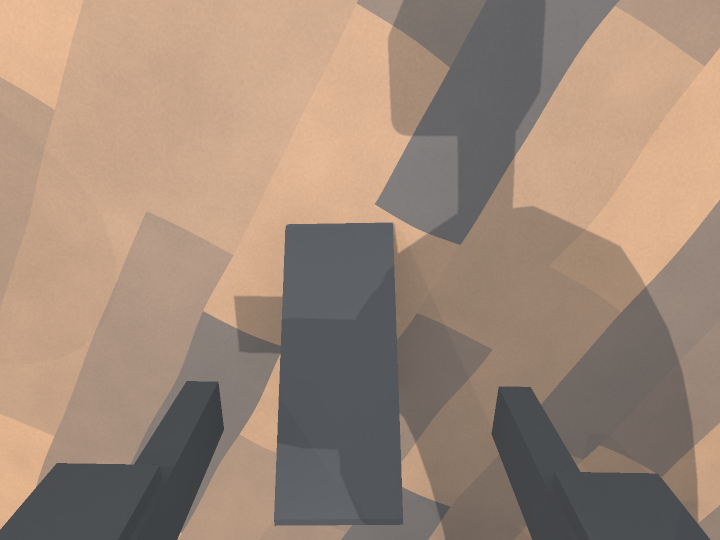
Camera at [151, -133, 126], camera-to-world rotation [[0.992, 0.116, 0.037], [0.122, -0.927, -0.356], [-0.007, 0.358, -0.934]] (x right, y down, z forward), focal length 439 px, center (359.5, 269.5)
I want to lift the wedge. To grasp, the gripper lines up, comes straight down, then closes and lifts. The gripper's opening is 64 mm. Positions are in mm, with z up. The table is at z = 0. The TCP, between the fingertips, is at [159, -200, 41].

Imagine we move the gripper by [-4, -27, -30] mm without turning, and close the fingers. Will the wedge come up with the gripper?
Yes.
